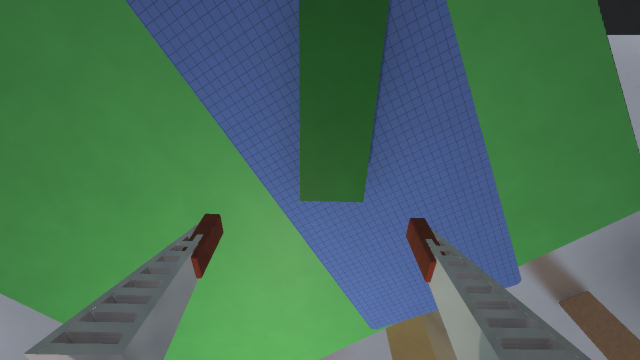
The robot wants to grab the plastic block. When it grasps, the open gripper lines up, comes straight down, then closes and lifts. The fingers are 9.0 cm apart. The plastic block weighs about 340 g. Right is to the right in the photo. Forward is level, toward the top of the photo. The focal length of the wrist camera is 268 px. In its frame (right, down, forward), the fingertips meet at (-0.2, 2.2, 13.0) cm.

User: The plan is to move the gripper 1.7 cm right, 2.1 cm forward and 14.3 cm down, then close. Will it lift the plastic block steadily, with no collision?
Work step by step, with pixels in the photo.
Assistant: Open fingertips: (286, 108) and (384, 110)
Their height above the table: 1.7 cm
Way in: clear.
The fingers overlap it by 1.7 cm from their tips.
Width at the pads: 6.4 cm
Once gripped, the pads press on it head-on.
Weight: about 340 g
Center of mass: (335, 113), 0.3 cm horizontally from the middle of where it's gripped
The pads can hold that.
Answer: Yes.
